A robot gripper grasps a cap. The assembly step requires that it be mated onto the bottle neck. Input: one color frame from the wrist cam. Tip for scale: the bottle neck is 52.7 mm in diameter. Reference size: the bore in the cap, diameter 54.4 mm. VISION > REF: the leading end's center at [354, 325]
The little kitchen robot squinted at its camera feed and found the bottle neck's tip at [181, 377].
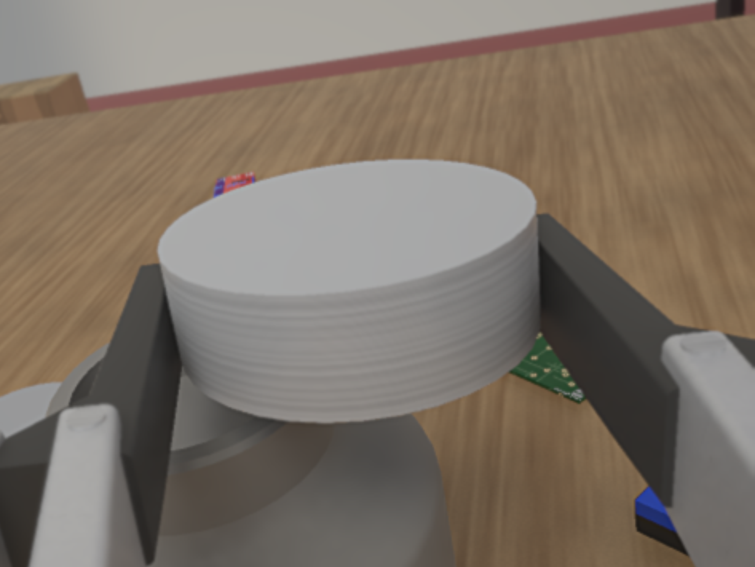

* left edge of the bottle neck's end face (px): [49, 411]

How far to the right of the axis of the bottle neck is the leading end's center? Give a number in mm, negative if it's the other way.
31.8

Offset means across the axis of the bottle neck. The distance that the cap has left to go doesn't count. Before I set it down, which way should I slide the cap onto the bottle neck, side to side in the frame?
Left
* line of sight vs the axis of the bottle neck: 59°
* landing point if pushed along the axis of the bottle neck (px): [363, 369]
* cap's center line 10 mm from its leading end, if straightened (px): [344, 273]

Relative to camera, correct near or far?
Far
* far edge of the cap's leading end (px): [322, 263]
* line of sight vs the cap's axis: 64°
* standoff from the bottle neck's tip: 8.9 mm

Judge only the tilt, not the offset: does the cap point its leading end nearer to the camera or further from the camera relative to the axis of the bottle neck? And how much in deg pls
3° nearer
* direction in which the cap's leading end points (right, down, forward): [0.16, 0.91, 0.37]
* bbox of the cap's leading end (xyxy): [182, 256, 540, 423]
